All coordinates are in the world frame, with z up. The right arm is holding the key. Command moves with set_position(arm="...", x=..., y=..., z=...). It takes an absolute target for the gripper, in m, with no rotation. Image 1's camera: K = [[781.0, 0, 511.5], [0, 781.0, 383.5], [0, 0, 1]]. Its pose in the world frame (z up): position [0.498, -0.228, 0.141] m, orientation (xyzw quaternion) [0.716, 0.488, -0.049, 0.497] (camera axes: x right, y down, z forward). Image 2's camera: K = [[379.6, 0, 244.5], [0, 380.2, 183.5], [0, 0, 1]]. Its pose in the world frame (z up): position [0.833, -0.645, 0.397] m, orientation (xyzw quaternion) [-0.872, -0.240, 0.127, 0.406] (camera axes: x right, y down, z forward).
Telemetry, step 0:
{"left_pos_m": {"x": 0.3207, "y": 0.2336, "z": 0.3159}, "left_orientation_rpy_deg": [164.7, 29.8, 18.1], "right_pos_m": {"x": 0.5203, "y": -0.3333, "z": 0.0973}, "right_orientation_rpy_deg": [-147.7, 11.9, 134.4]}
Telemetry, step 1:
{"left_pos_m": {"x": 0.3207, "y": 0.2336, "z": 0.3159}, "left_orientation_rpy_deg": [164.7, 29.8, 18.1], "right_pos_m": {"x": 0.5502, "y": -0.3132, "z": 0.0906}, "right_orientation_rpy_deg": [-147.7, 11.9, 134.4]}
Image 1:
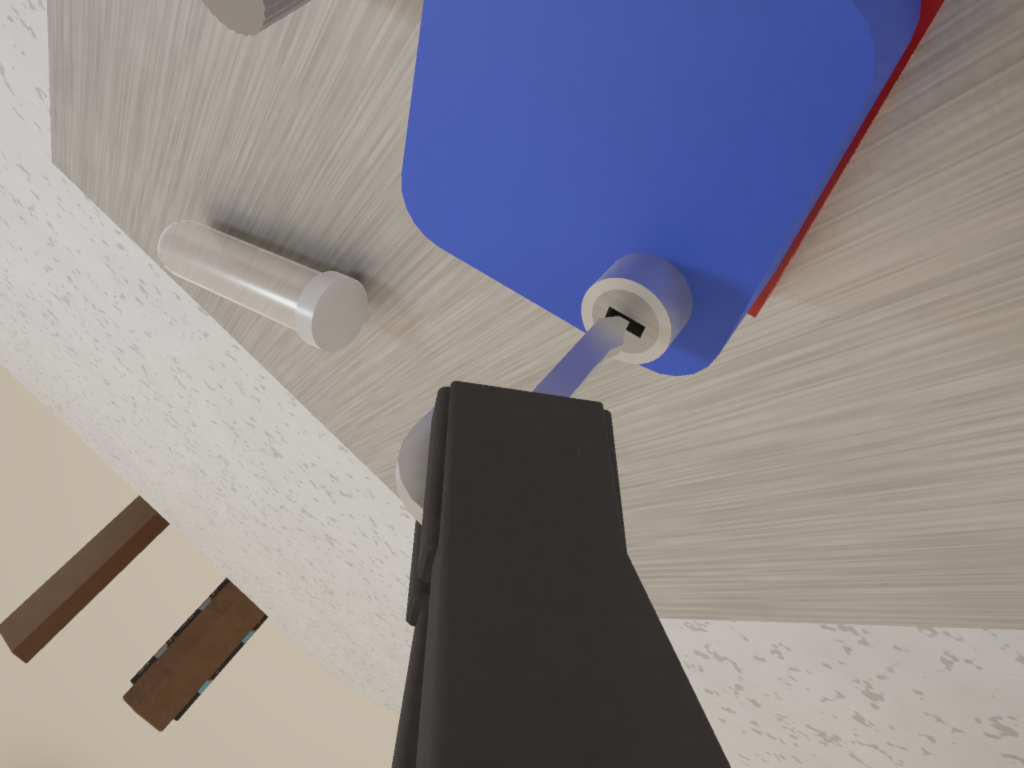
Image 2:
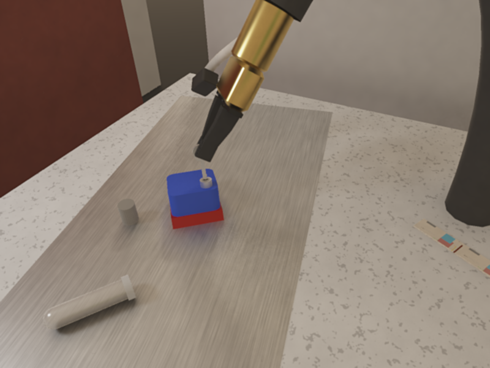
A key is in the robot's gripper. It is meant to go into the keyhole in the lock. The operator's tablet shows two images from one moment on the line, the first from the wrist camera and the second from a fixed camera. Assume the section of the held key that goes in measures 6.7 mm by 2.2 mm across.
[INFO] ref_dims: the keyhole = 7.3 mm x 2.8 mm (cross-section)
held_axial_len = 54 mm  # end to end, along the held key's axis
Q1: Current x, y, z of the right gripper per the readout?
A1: {"x": 0.5502, "y": -0.3132, "z": 0.0906}
